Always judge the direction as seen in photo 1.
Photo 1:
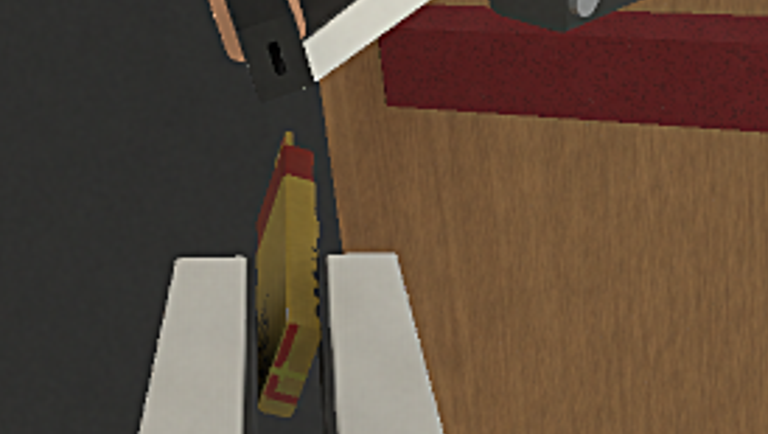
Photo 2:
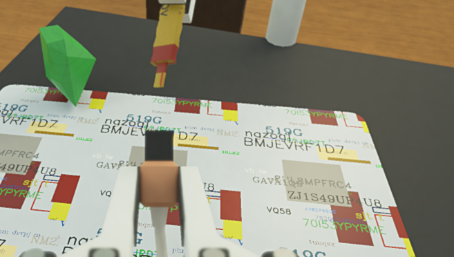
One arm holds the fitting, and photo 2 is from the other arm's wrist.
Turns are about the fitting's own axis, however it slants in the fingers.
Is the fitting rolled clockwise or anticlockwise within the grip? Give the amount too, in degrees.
18 degrees clockwise
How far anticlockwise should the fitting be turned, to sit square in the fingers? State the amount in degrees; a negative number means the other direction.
+18
